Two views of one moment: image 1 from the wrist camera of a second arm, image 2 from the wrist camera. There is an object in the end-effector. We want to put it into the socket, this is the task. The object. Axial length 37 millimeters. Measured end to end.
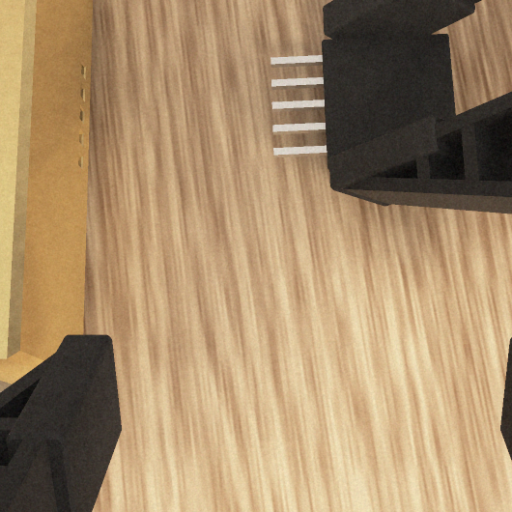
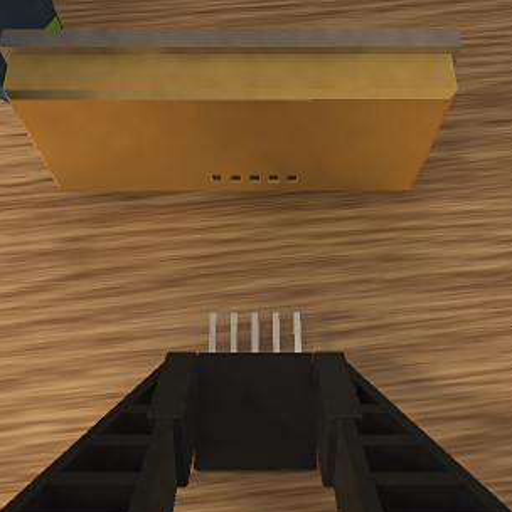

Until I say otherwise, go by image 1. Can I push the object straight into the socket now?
Yes. It's lined up and straight, so guide it straight in.
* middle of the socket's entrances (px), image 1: [82, 114]
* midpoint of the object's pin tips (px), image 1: [272, 107]
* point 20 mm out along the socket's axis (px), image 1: [178, 110]
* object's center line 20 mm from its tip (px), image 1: [368, 102]
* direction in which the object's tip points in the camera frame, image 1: [-1.00, 0.04, 0.01]
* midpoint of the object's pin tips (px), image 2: [254, 313]
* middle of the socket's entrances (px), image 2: [254, 178]
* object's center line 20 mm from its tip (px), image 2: [255, 394]
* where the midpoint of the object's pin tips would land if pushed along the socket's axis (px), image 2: [254, 179]
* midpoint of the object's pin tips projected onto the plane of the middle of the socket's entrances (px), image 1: [82, 115]
